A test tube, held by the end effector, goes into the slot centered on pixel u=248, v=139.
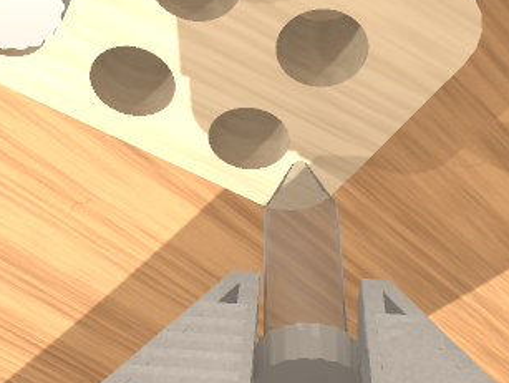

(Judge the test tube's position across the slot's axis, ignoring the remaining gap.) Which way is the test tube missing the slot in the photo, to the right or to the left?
It's missing it to the right.
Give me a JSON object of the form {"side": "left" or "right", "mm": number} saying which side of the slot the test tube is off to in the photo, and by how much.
{"side": "right", "mm": 9.4}
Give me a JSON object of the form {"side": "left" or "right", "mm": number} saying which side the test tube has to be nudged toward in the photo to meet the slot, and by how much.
{"side": "left", "mm": 9.4}
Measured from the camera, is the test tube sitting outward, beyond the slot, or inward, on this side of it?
Outward
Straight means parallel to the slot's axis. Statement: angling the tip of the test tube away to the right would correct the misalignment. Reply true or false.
true
